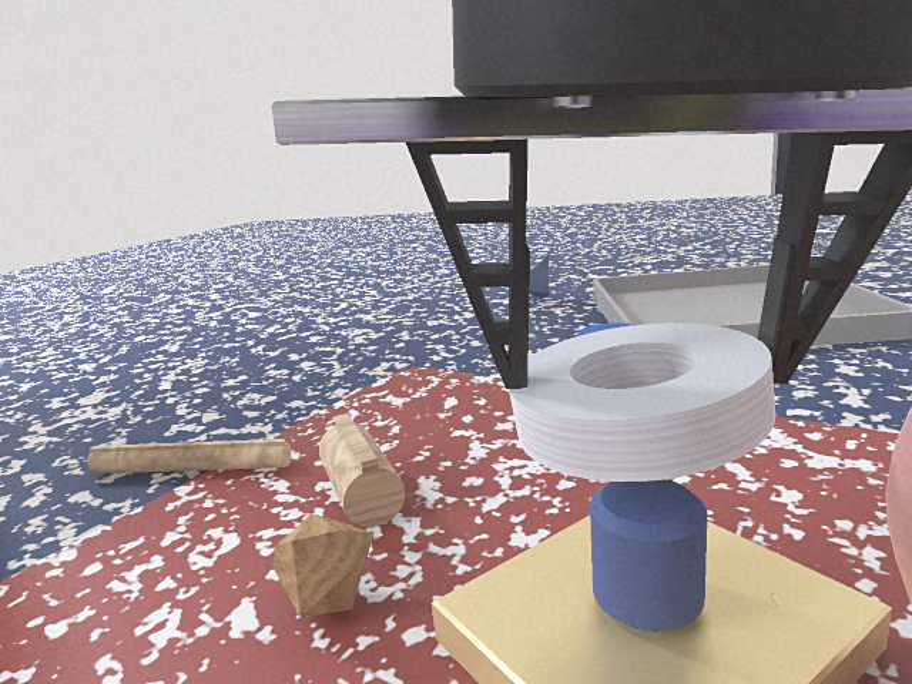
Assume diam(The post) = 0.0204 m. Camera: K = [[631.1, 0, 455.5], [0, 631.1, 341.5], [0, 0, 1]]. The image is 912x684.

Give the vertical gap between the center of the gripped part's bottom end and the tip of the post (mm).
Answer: 14
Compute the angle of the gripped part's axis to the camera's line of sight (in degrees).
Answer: 64
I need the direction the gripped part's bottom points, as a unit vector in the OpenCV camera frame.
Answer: [0.21, 0.94, 0.28]
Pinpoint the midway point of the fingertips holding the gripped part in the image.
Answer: [641, 379]
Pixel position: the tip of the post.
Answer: [647, 498]
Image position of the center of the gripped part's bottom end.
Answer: [639, 417]
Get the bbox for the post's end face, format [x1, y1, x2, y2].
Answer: [600, 475, 695, 524]
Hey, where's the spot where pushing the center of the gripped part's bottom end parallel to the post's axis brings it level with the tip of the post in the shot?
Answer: [639, 485]
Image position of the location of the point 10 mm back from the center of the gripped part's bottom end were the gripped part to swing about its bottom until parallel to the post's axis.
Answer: [638, 366]
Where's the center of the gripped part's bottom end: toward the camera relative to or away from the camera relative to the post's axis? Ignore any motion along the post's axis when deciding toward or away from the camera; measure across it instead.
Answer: away
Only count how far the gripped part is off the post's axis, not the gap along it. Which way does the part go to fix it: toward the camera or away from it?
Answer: Toward the camera, 4 mm.
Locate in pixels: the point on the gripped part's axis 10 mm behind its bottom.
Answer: [632, 366]
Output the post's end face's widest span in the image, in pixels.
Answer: 95
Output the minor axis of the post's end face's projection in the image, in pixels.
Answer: 48
